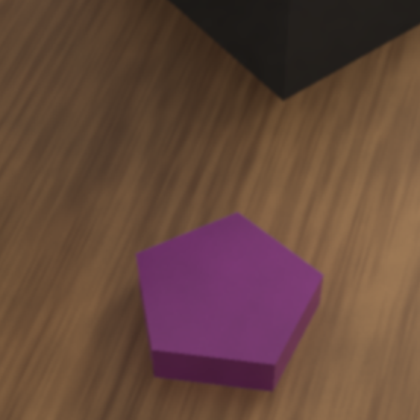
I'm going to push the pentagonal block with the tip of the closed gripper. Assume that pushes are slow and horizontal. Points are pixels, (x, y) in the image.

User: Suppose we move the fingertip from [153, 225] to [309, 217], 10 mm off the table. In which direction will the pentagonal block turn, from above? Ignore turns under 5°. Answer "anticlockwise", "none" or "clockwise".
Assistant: clockwise
